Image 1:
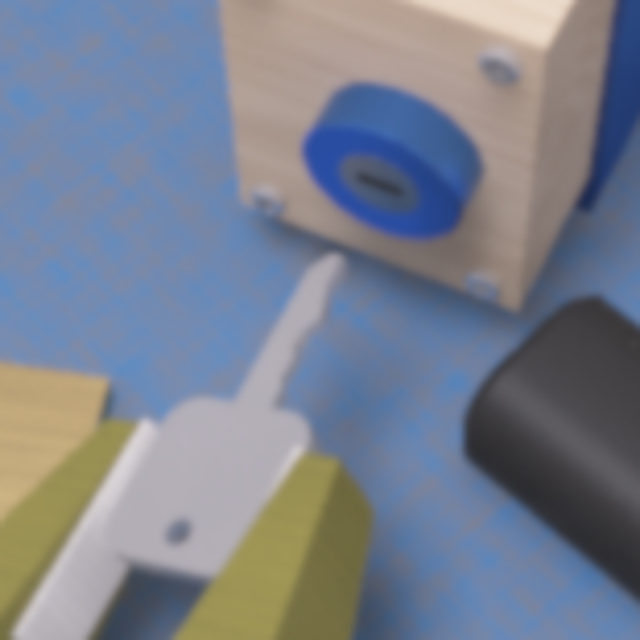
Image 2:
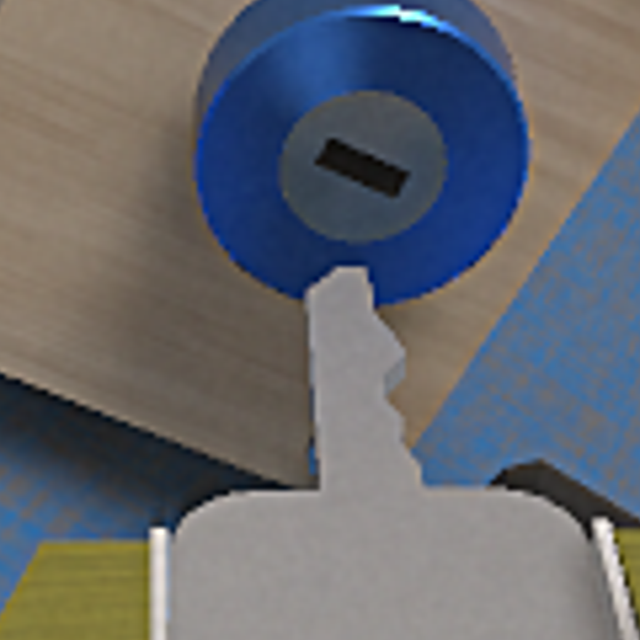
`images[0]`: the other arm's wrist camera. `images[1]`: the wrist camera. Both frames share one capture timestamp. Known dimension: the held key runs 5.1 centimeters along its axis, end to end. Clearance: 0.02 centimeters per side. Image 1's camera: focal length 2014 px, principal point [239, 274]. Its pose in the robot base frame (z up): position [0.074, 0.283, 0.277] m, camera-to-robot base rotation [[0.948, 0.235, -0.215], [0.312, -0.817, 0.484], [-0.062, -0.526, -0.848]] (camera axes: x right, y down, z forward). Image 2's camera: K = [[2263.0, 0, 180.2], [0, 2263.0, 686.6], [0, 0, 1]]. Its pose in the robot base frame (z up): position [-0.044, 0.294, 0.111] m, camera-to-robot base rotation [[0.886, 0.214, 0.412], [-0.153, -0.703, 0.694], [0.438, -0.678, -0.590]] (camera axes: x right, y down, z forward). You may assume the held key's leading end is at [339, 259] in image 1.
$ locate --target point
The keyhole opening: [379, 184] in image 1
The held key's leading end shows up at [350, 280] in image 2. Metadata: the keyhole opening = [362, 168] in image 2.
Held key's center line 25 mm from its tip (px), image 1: [258, 405]
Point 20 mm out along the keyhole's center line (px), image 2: [383, 312]
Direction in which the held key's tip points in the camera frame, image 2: [0.00, -0.68, 0.73]
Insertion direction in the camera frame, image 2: [-0.01, -0.66, 0.75]
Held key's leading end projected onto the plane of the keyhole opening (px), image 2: [339, 195]
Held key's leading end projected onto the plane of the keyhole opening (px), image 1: [376, 194]
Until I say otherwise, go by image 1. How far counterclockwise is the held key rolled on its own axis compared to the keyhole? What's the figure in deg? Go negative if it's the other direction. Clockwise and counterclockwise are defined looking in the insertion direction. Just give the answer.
+27
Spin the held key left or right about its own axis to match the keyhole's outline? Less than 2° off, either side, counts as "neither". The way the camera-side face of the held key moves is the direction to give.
Right
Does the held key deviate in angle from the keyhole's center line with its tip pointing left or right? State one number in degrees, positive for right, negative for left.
-1
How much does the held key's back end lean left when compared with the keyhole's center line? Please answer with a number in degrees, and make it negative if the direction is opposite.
-1
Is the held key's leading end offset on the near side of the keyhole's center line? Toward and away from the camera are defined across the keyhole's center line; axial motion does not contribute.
No
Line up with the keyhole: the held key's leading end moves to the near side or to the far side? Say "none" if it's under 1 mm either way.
Near side
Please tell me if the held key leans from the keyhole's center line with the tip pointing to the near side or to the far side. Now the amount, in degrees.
Near side, 2°
